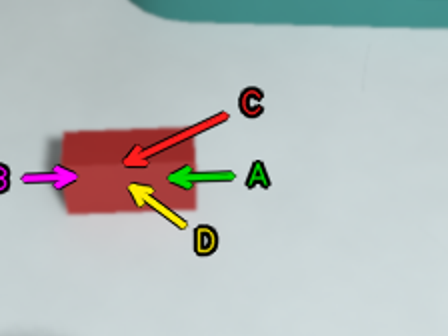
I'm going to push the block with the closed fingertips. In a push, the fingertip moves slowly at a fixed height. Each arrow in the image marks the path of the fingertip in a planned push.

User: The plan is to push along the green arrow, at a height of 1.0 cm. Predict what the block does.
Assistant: It slides along with almost no turn.

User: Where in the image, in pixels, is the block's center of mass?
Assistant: [130, 170]

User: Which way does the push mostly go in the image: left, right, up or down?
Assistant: left

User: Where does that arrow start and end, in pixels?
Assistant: From [231, 175] to [172, 178]
